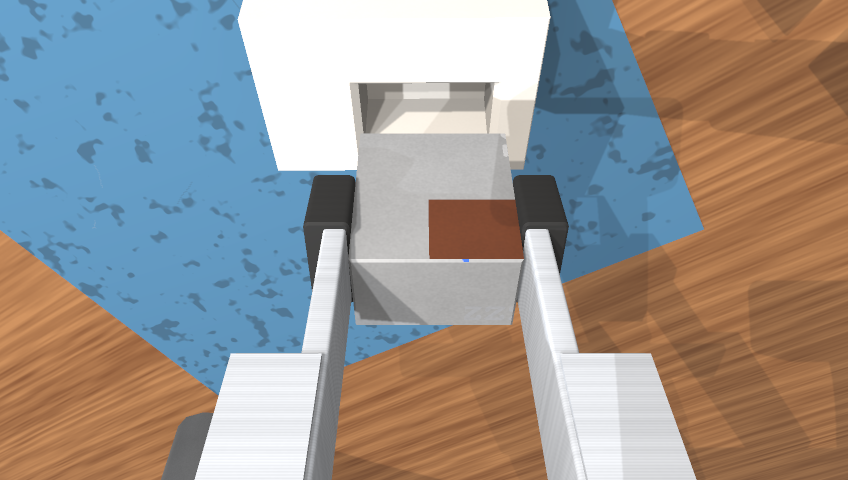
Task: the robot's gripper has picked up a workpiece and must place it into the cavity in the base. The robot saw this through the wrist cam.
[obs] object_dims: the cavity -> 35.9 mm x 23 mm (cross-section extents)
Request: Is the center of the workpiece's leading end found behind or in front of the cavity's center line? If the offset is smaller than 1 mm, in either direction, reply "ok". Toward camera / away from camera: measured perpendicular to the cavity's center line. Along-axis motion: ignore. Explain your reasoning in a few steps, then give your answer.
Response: Leading end at (431, 167), cavity at (426, 120)
Gap along the axis ≈ 19.1 mm
Pushed straight in, it lands at (431, 115)
Its miss has a component of 5.1 px toward the viewer
Scale that way ≈ 2.7 px/mm
Offset = 5.1 / 2.7 = 1.9 mm
Answer: in front
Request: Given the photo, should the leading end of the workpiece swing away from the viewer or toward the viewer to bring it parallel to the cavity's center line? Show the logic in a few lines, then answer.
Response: If it were straight, the workpiece would be seen about 48° from end-on
It's seen about 41° from end-on
Its rear end leans 48 - 41 = 7° toward the viewer, so its leading end points away from the viewer
Answer: toward
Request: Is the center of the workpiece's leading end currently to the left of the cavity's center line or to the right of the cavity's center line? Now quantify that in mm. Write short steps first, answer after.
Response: Leading end at (431, 167), cavity at (426, 120)
Gap along the axis ≈ 19.1 mm
Pushed straight in, it lands at (431, 115)
Its miss has a component of 5.0 px to the right
Scale that way ≈ 3.65 px/mm
Offset = 5.0 / 3.65 = 1.4 mm
Answer: 1.4 mm right
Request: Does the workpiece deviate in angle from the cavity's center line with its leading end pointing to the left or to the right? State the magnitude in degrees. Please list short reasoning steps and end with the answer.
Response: Leading end at (431, 167)
30 mm back along its center line: (434, 255)
If it were straight, that would be at (433, 264)
The difference has a component of 0.9 px to the right
At about 4.43 px/mm, that's 0.9 / 4.43 = 0.2 mm
Its rear end leans asin(0.2 / 30) = 0° that way
Answer: 0 degrees
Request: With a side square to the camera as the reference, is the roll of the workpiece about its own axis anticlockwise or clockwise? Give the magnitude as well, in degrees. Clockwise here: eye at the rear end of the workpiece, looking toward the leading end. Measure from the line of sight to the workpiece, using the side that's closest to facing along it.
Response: 2 degrees clockwise
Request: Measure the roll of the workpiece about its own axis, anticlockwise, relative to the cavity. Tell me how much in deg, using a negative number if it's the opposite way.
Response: -1
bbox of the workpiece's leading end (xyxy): [362, 133, 502, 197]
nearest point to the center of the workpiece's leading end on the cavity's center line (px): (426, 172)
